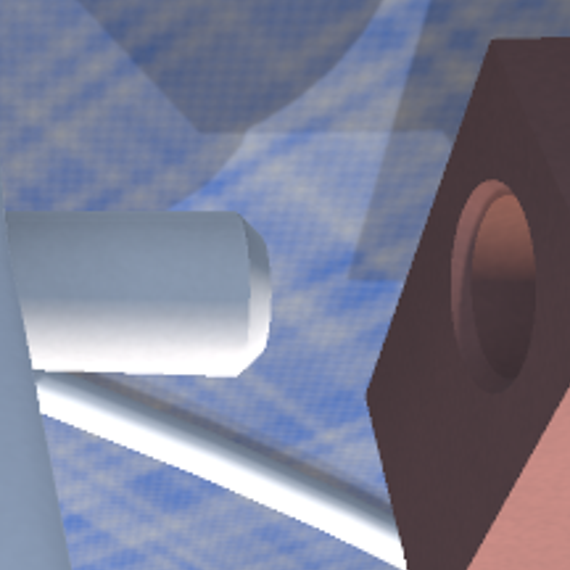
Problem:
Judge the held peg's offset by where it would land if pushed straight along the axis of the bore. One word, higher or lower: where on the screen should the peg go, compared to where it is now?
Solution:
higher

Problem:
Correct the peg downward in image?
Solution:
No

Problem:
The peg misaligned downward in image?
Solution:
Yes
